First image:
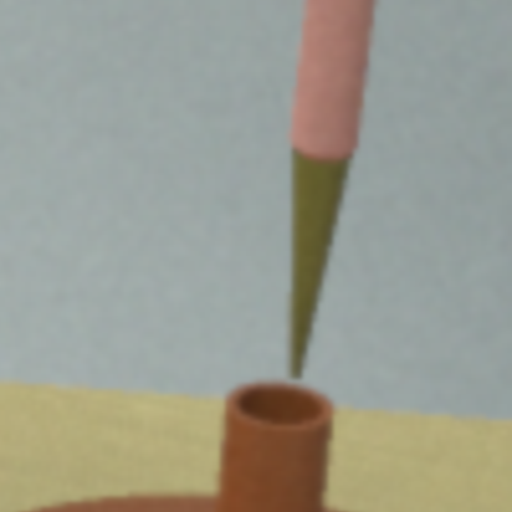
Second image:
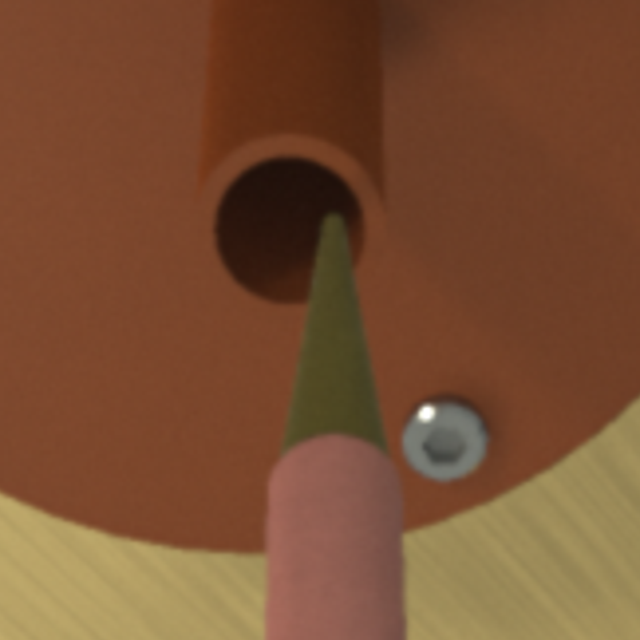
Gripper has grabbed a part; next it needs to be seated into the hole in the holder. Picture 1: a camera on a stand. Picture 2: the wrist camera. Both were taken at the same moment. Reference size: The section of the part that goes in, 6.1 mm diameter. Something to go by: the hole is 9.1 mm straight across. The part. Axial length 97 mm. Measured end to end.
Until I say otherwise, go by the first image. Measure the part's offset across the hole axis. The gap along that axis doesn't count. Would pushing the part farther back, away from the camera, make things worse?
Yes
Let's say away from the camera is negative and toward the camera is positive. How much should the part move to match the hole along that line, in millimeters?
+2.7 mm
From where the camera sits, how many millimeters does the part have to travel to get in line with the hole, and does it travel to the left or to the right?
1.3 mm, to the left
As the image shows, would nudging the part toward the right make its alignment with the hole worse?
Yes
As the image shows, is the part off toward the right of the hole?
Yes
